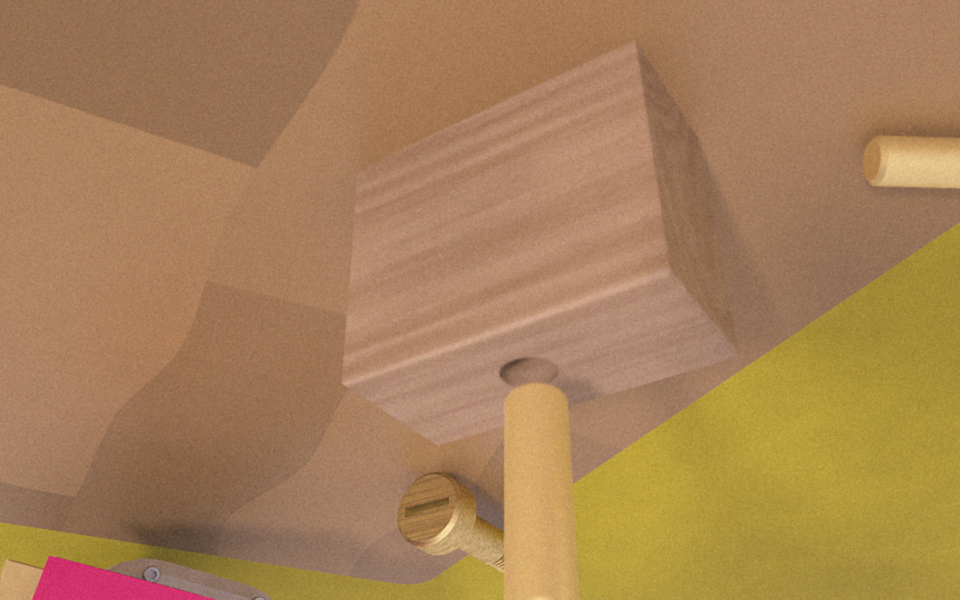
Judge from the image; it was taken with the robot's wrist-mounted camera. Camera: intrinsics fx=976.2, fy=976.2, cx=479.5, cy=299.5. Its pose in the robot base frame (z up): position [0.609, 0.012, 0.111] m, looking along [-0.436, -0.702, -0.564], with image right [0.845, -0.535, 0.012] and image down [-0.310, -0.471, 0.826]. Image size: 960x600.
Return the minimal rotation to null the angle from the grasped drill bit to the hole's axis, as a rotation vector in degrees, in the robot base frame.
[11, -5, 0]
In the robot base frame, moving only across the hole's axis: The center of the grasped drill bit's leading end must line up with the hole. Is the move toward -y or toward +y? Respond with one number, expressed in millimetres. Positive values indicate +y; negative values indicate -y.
-7.8
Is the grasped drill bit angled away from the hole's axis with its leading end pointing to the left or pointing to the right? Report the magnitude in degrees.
Right, 1 degree
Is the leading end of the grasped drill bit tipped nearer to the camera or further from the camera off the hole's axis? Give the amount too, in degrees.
Further, 12 degrees
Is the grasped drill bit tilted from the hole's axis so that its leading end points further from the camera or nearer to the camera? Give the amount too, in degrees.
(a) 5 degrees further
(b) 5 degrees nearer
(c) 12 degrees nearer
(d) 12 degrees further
d
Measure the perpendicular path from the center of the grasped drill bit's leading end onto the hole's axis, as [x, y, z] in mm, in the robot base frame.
[-5.2, -7.8, 0.0]
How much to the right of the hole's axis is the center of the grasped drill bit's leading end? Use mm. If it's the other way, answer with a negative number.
0.9
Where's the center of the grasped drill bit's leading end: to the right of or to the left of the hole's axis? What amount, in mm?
Right, 0.9 mm
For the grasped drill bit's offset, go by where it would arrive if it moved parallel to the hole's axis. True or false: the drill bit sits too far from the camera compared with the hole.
False
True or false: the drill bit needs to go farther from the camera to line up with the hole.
True
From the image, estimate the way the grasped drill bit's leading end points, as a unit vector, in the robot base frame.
[-0.09, -0.19, -0.98]
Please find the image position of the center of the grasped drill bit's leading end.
[535, 399]
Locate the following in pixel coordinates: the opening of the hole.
[528, 372]
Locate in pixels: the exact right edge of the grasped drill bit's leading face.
[561, 398]
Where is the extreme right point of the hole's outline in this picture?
[559, 371]
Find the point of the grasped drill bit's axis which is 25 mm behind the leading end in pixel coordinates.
[540, 551]
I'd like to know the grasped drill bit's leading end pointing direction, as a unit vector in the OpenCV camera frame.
[0.02, -0.69, 0.72]
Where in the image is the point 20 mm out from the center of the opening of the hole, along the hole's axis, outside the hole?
[534, 491]
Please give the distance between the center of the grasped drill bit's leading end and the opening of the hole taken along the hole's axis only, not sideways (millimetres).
9.8 mm
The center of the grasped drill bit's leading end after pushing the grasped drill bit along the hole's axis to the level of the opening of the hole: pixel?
[533, 341]
